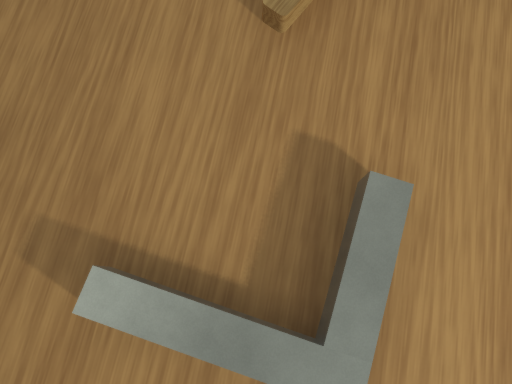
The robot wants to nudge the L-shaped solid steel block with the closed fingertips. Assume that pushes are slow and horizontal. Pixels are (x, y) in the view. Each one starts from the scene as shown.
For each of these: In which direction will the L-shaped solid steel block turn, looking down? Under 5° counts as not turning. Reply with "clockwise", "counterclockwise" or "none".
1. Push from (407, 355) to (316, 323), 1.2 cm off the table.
none
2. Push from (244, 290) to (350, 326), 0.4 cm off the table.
none
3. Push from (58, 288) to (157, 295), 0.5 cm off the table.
none
